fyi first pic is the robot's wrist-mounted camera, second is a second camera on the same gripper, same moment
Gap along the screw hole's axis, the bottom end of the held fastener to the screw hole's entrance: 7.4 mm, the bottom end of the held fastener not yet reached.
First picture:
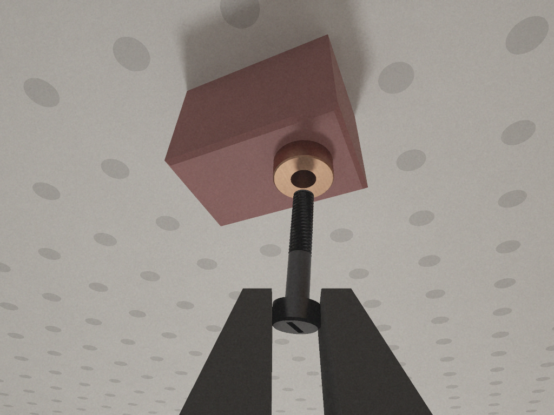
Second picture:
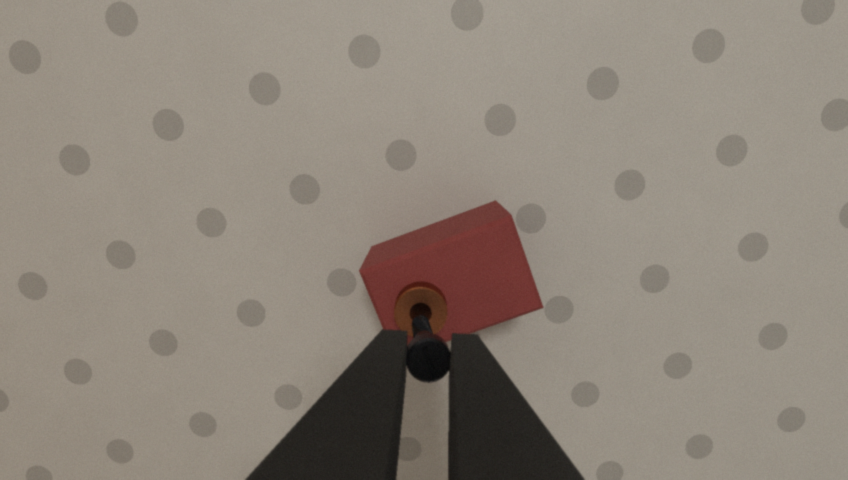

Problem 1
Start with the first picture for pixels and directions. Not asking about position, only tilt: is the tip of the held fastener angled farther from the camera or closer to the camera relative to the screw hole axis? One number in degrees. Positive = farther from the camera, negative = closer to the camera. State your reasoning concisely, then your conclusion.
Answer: If it were straight, the held fastener would be seen about 47° from end-on
It's seen about 54° from end-on
Its back end leans 54 - 47 = 7° farther from the camera, so its tip points closer to the camera
Answer: -7
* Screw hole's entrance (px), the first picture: [303, 179]
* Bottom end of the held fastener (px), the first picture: [303, 195]
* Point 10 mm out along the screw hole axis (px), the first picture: [304, 204]
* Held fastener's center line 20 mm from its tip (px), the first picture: [299, 259]
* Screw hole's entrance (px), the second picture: [420, 313]
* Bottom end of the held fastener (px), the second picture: [420, 324]
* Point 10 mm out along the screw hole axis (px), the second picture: [420, 324]
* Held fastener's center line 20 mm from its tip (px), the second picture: [424, 341]
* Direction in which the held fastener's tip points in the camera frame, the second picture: [-0.06, -0.08, 1.00]
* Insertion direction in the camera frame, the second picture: [0.01, -0.20, 0.98]
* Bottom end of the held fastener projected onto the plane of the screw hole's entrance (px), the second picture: [420, 316]
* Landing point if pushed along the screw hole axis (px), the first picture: [303, 176]
